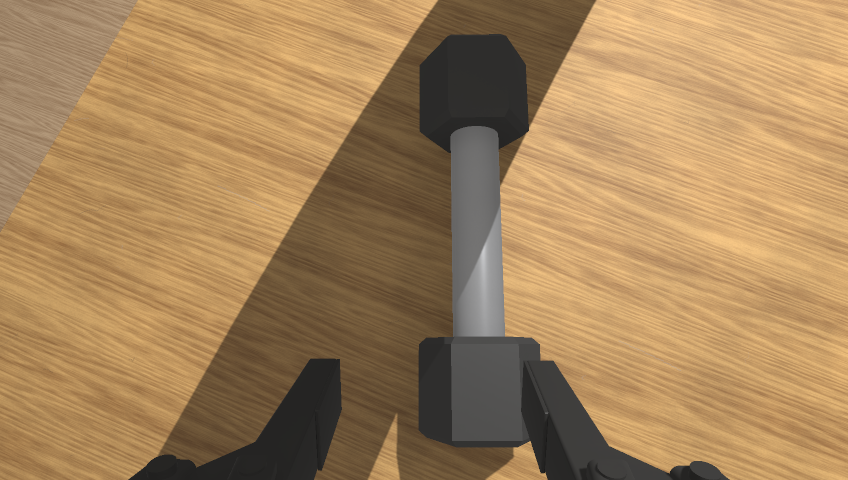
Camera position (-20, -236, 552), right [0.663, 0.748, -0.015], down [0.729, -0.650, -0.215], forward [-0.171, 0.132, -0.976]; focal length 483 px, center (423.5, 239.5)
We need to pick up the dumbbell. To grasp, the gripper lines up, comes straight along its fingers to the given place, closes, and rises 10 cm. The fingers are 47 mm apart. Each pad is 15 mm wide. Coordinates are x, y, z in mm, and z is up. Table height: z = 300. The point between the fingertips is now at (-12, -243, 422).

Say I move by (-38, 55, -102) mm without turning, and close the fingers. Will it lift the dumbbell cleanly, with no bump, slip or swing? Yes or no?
Yes
